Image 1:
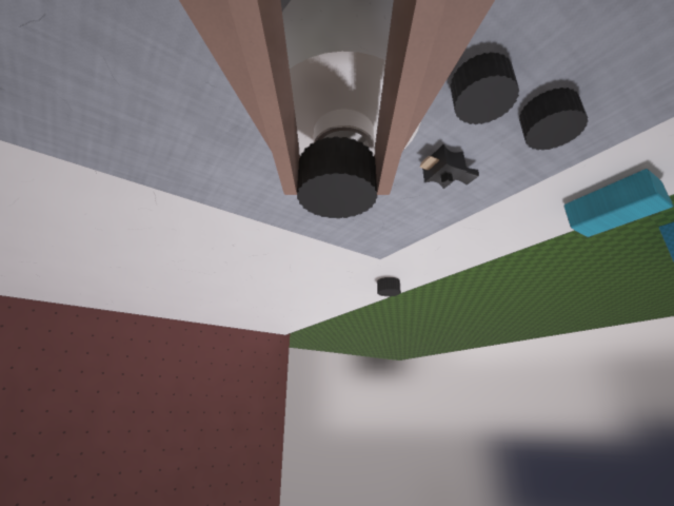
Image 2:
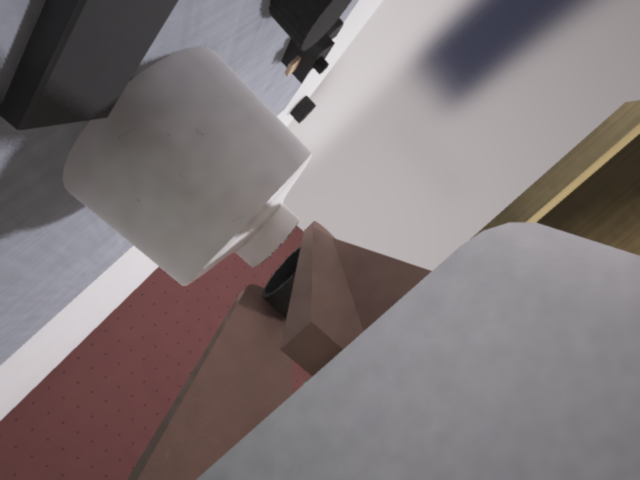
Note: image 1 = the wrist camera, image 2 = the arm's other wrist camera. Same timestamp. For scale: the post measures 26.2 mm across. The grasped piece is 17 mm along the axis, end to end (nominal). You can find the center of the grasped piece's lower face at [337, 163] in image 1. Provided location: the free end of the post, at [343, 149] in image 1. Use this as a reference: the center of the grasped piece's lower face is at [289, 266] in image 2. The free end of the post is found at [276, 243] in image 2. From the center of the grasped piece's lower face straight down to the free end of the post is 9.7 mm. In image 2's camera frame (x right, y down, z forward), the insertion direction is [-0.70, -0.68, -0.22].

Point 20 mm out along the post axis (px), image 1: [344, 188]
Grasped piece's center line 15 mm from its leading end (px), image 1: [337, 194]
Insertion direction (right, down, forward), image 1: [0.00, -0.91, 0.42]
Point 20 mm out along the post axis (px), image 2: [312, 276]
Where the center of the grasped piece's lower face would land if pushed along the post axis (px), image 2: [270, 249]
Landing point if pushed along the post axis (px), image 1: [337, 145]
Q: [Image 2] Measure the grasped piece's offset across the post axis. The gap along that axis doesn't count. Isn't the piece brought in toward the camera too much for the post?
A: Yes
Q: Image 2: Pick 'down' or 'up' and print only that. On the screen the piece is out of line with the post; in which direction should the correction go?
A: up
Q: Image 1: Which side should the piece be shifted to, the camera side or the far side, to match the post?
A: The far side, 2.4 mm.
